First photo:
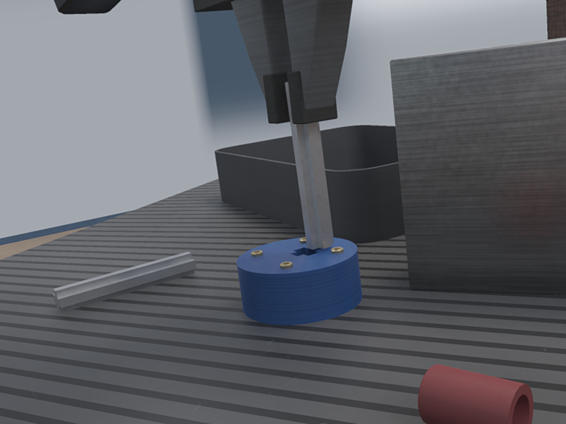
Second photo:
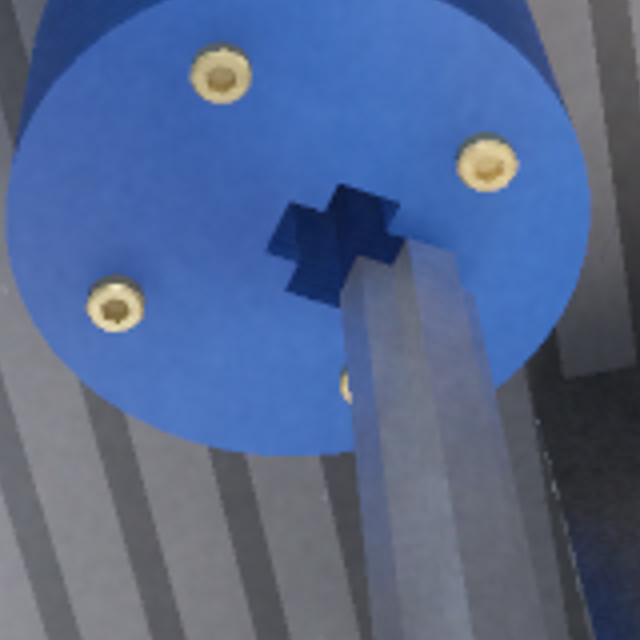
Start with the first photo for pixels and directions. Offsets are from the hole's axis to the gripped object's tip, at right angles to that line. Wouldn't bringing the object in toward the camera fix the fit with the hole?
Yes
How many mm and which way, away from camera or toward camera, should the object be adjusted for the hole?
2.1 mm toward the camera.
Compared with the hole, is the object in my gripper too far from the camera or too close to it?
It's too far from the camera.
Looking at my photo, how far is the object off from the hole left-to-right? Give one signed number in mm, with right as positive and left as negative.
+6.4 mm
